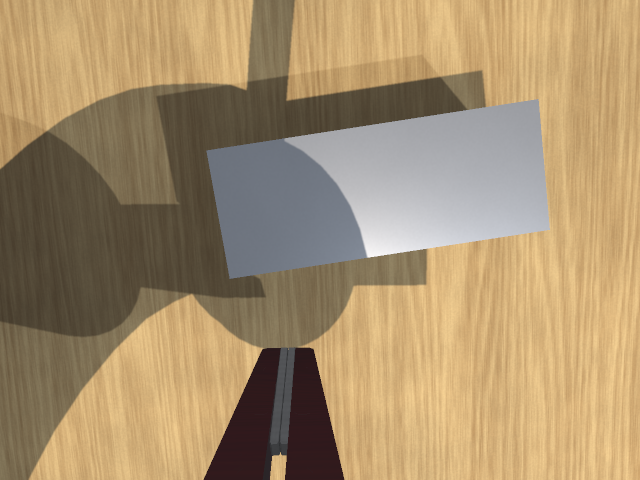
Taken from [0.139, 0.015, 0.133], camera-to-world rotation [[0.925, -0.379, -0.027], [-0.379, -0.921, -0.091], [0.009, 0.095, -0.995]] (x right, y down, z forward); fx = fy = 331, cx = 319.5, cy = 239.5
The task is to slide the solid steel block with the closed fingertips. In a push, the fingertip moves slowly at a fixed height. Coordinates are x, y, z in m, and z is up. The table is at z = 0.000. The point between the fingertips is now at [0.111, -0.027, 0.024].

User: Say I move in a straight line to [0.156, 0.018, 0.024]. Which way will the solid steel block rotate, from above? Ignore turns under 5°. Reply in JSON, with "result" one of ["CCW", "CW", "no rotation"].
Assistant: {"result": "CW"}

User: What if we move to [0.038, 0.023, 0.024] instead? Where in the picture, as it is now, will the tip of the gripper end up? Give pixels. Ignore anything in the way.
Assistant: [26, 299]

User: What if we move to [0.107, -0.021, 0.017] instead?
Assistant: [272, 332]
